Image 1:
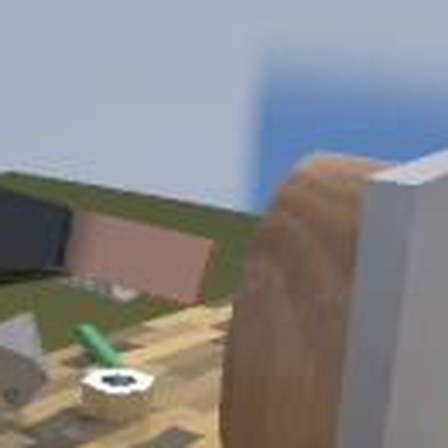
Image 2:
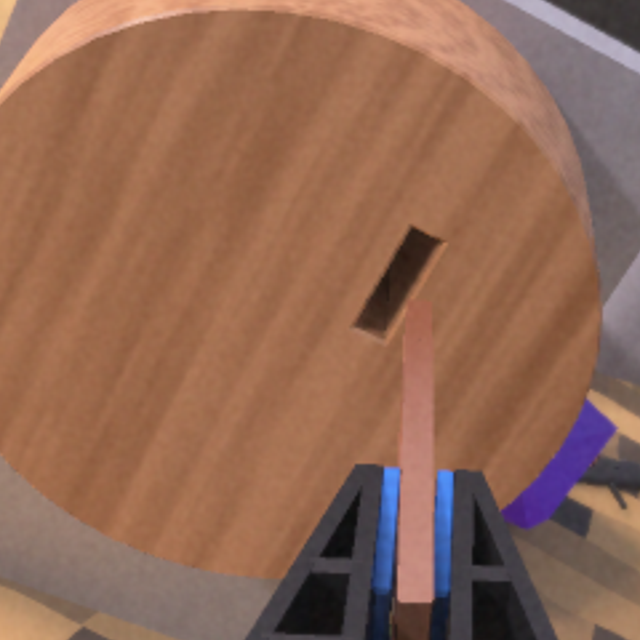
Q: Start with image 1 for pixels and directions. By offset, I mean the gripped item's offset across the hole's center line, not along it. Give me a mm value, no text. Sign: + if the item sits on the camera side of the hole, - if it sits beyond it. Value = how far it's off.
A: 2.9

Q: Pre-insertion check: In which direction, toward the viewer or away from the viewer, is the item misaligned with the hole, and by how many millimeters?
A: Toward the viewer, 2.9 mm

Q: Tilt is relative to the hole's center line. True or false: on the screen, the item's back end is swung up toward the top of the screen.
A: True

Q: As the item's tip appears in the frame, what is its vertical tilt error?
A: Tip tilted down

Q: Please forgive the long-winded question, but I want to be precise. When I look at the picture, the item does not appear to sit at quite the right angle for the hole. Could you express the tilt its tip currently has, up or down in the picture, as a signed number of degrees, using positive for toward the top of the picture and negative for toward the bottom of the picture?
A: -4°

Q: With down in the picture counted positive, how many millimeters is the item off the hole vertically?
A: -1.1 mm

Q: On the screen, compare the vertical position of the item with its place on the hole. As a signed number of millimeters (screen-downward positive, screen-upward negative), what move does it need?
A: +1.1 mm

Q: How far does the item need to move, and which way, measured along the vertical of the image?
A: 1.1 mm toward the bottom
